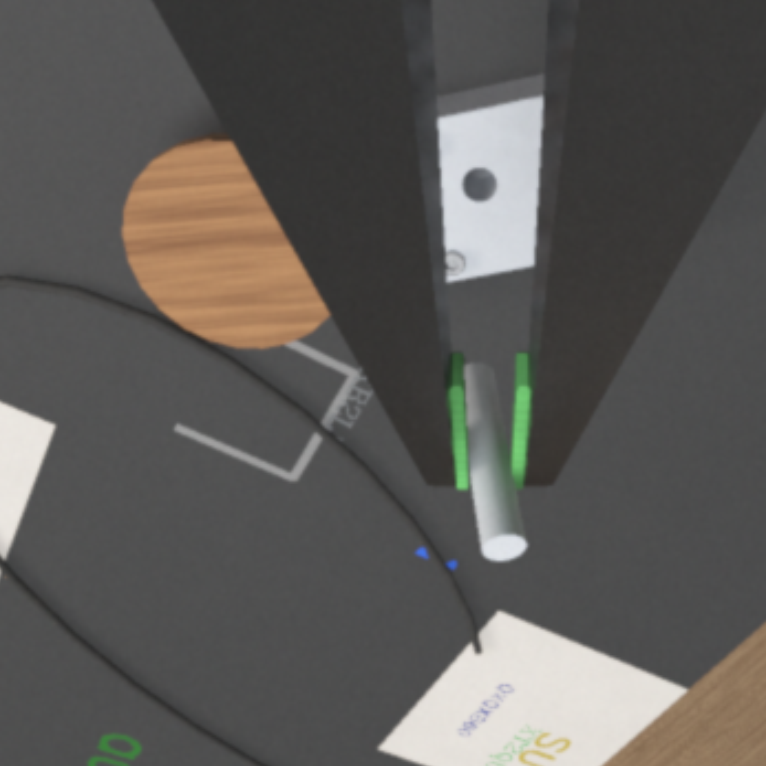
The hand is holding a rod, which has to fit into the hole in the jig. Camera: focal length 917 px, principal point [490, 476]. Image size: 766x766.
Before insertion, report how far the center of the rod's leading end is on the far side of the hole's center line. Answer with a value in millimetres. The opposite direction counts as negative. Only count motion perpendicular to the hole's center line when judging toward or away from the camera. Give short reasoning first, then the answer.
Tip at [474, 376], hole at [479, 185]
Gap along the axis ≈ 87.7 mm
Pushed straight in, it lands at [479, 183]
Its miss has a component of 1.2 px toward the camera
Scale that way ≈ 4.02 px/mm
Offset = 1.2 / 4.02 = 0.3 mm
Final answer: -0.3
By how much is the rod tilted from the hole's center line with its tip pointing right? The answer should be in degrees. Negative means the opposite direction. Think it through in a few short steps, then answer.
Tip at [474, 376]
30 mm back along its center line: [499, 520]
If it were straight, that would be at [472, 488]
The difference has a component of 28.5 px right
At about 6.85 px/mm, that's 28.5 / 6.85 = 4.2 mm
Its rear end leans asin(4.2 / 30) = 8° that way, so its tip points left
Final answer: -8
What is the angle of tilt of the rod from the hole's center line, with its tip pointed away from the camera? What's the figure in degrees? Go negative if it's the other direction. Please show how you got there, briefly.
If it were straight, the rod would be seen about 32° from end-on
It's seen about 46° from end-on
Its rear end leans 46 - 32 = 14° away from the camera, so its tip points toward the camera
Final answer: -14
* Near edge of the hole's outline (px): [480, 167]
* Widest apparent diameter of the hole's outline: 35 px
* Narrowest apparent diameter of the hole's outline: 35 px
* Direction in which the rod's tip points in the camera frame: [-0.13, -0.78, 0.61]
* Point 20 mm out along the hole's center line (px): [478, 217]
